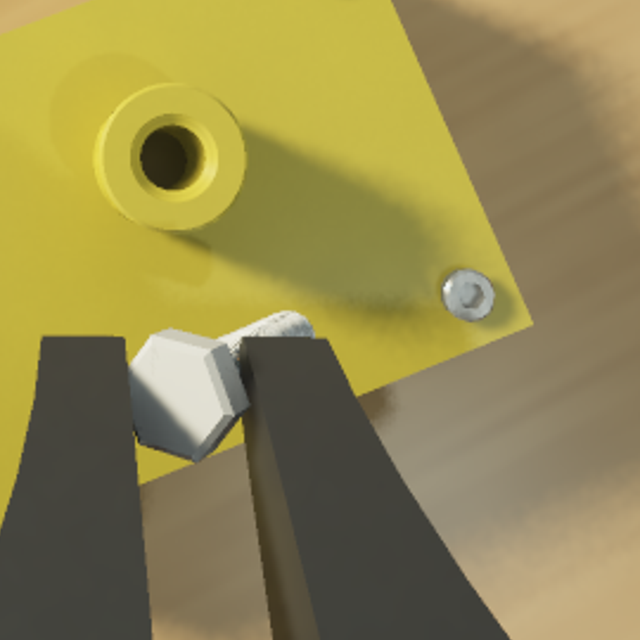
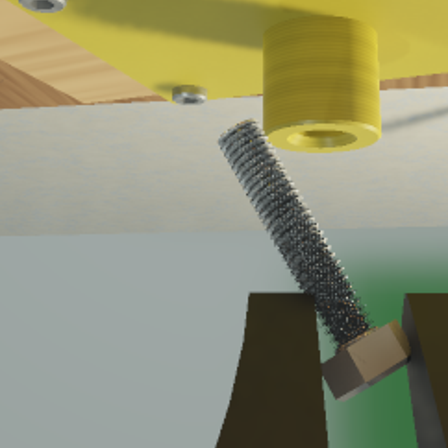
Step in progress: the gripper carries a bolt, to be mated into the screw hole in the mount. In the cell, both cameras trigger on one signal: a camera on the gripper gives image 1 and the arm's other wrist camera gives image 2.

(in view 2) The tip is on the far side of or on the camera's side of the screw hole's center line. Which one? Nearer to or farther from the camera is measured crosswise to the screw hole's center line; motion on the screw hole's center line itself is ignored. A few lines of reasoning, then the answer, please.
Tip at [236, 131], screw hole at [322, 139]
Gap along the axis ≈ 3.6 mm
Pushed straight in, it lands at [237, 98]
Its miss has a component of 40.7 px towards the camera
Scale that way ≈ 2.44 px/mm
Offset = 40.7 / 2.44 = 16.7 mm
So: camera's side
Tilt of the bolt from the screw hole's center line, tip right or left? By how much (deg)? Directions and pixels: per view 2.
left, 29°
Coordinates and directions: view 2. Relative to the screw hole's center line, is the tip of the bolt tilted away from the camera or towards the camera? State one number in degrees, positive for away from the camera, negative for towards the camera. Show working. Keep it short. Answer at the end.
If it were straight, the bolt would be seen about 74° from end-on
It's seen about 74° from end-on
Its rear end leans 74 - 74 = 0°
So: 0
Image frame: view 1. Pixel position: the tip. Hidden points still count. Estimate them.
[290, 338]
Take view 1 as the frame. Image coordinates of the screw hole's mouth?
[174, 157]
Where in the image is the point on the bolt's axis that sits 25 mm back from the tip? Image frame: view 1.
[185, 392]
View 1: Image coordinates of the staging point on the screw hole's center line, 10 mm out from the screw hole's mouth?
[186, 155]
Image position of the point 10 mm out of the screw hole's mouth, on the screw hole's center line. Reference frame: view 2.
[324, 220]
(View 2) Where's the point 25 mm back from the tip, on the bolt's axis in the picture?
[363, 353]
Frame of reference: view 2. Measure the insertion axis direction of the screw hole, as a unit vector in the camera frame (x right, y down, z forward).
[0.01, -0.93, 0.38]
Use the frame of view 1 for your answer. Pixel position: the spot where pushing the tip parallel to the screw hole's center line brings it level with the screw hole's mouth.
[282, 332]
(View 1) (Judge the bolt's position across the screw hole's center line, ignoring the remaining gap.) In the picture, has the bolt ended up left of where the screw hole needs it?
No
